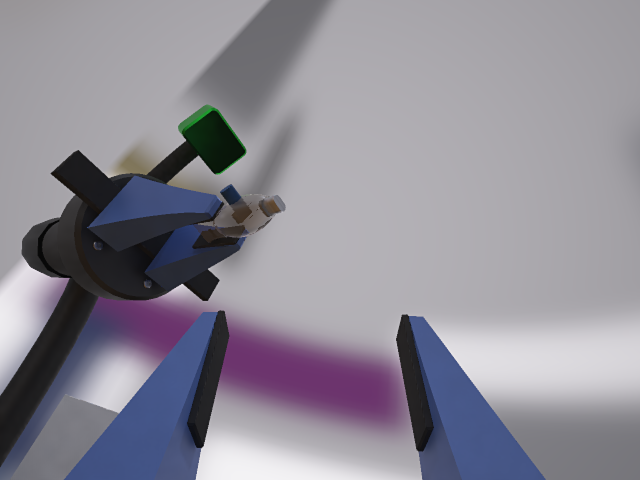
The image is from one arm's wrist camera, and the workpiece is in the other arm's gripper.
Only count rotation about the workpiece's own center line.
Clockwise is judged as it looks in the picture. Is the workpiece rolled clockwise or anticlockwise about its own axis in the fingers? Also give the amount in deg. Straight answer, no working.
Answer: 11° clockwise
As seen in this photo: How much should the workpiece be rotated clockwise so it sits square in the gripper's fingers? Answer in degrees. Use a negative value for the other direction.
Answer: -11
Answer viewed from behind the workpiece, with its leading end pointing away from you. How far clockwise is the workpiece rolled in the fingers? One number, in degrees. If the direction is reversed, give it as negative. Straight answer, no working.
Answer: -11
